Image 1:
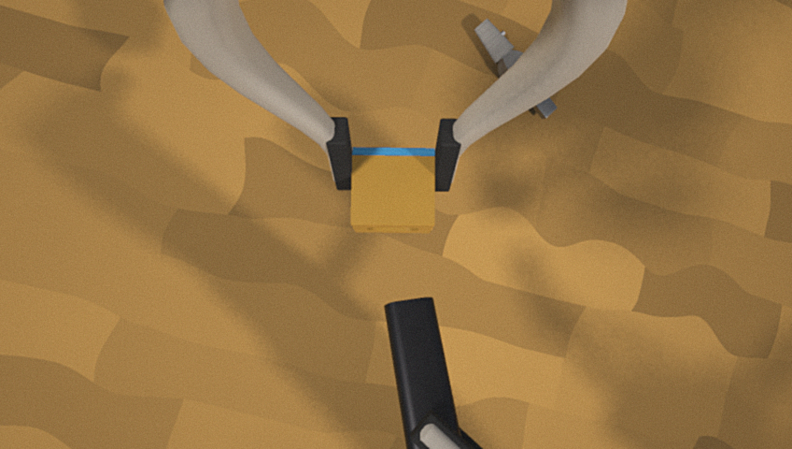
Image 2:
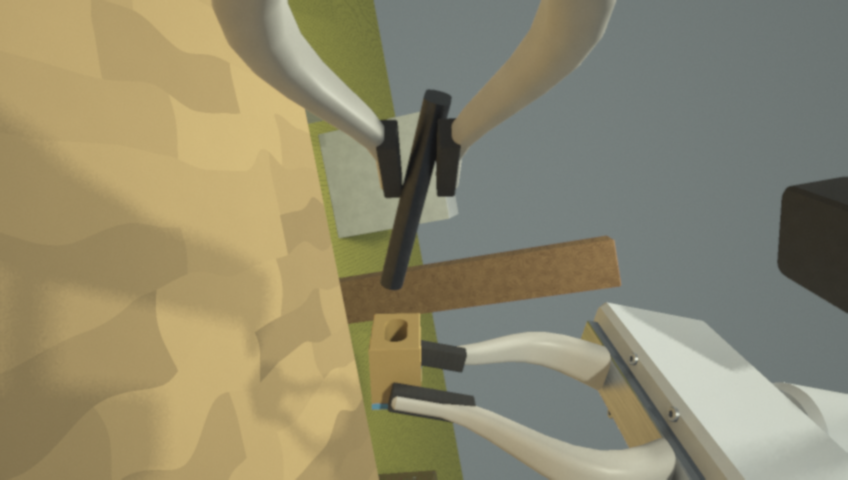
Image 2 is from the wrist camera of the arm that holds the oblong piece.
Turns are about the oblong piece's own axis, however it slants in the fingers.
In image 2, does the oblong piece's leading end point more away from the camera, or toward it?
away

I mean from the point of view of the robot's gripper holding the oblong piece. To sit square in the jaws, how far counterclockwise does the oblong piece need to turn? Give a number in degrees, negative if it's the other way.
5.6
